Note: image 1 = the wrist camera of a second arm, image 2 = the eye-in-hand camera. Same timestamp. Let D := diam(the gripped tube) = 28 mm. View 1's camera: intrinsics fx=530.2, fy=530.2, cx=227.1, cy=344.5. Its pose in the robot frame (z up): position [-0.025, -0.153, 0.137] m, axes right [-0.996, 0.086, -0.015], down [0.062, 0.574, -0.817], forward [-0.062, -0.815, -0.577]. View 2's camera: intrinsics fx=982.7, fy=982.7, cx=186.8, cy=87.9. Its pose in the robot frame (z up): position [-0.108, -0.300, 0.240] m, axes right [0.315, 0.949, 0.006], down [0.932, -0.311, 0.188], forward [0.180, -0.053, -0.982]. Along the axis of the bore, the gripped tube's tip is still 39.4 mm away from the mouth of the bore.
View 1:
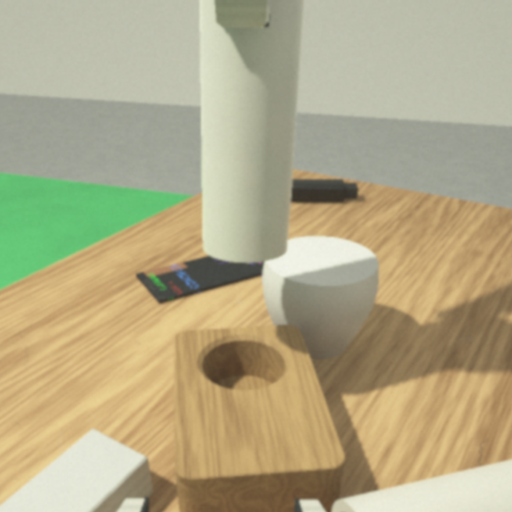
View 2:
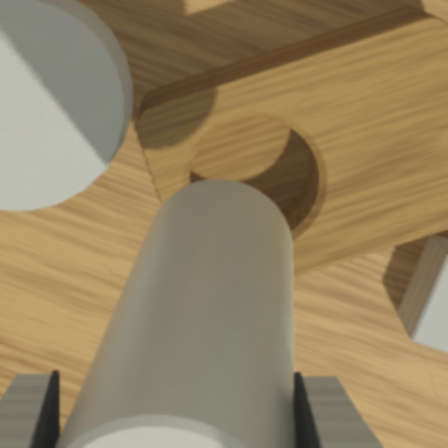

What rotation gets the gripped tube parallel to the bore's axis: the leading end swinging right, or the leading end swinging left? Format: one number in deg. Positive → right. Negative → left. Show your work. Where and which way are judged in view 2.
Leading end at (219, 249)
50 mm back along its center line: (194, 373)
If it were straight, that would be at (232, 373)
The difference has a component of 37.2 px left
At about 7.1 px/mm, that's 37.2 / 7.1 = 5.2 mm
Its back end leans asin(5.2 / 50) = 6° that way, so its leading end points right
Answer: -6

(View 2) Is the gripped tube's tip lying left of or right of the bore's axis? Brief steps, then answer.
Leading end at (219, 249), bore at (254, 182)
Gap along the axis ≈ 39.4 mm
Pushed straight in, it lands at (212, 189)
Its miss has a component of 42.6 px left
Scale that way ≈ 4.35 px/mm
Offset = 42.6 / 4.35 = 9.8 mm
Answer: Left

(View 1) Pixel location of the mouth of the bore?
(243, 360)

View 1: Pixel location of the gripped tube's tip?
(245, 247)

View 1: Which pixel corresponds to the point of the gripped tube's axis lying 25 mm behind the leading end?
(247, 169)

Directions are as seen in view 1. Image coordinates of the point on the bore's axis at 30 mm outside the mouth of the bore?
(243, 286)

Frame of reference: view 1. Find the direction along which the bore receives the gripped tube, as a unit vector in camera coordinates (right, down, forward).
[0.01, 0.82, 0.58]

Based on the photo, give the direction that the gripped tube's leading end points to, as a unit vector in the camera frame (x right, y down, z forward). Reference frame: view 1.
[-0.01, 0.87, 0.49]

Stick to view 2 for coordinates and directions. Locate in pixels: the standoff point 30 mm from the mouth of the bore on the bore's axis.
(265, 225)

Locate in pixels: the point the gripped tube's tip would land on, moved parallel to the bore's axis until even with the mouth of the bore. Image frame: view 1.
(244, 344)
